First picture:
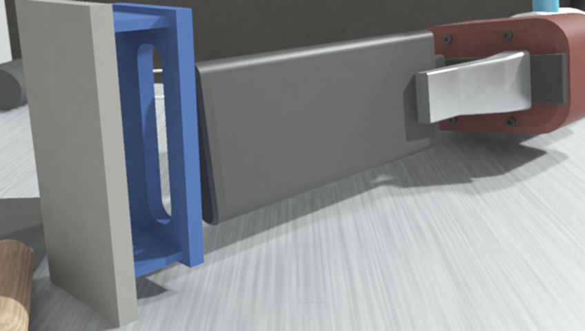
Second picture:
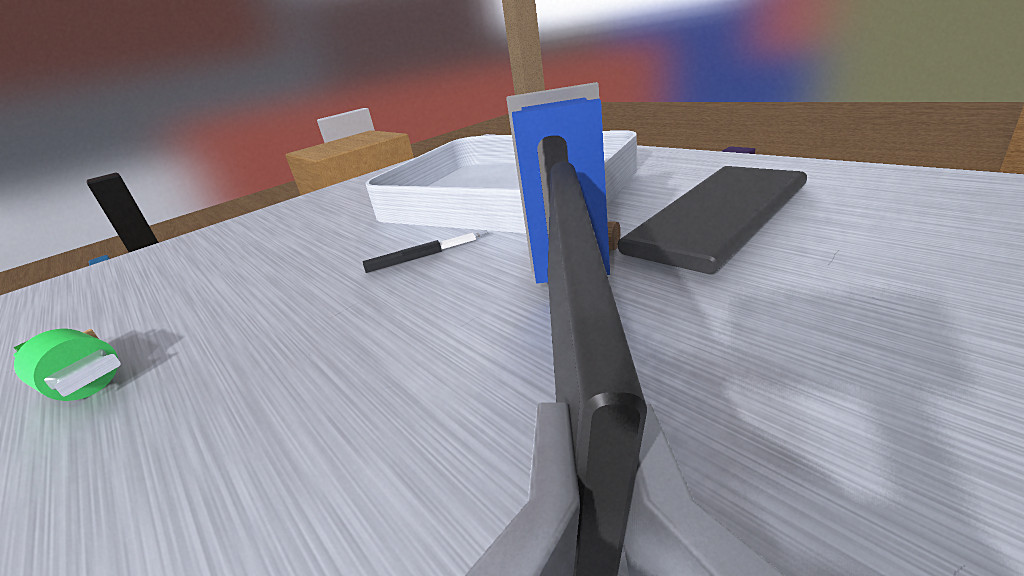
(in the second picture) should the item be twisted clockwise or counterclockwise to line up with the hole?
counterclockwise
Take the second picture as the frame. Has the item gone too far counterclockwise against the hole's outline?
No
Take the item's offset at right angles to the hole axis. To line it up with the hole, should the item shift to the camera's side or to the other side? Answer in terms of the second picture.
the camera's side
